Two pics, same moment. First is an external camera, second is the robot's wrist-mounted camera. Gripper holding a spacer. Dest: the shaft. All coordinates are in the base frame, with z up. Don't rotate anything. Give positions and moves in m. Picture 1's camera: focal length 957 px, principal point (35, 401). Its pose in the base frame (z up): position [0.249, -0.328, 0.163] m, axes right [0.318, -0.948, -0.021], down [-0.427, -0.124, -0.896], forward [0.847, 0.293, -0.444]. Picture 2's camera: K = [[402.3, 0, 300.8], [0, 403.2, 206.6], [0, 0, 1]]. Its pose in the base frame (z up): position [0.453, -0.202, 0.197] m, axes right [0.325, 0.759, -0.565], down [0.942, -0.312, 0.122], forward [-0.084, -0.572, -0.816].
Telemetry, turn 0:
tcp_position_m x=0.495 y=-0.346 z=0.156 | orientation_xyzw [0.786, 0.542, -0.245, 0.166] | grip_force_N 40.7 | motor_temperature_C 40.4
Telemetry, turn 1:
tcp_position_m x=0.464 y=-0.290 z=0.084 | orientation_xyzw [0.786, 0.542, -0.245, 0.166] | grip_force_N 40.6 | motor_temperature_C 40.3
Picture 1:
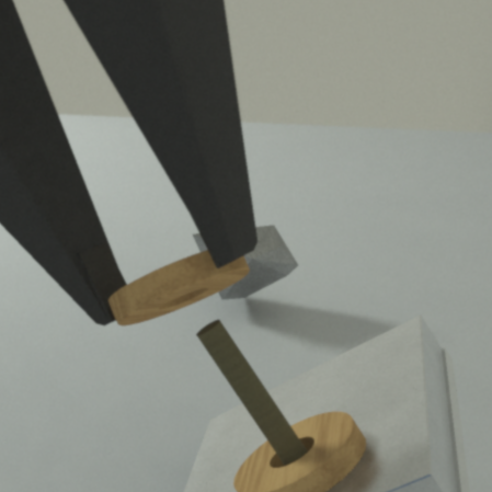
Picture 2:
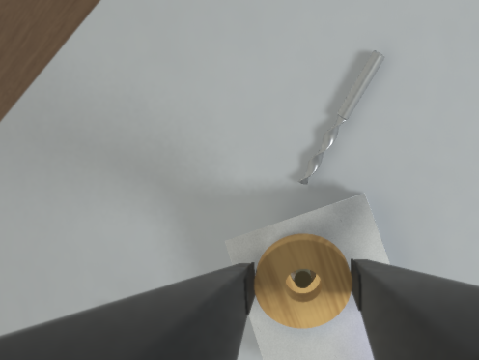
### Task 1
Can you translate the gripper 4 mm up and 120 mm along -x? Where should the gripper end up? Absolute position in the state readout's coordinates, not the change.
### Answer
x=0.344 y=-0.290 z=0.088
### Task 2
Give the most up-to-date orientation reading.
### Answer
[0.786, 0.542, -0.245, 0.166]
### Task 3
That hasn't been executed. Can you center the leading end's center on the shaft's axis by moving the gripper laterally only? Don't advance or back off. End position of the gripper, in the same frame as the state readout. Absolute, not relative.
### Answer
x=0.466 y=-0.290 z=0.084
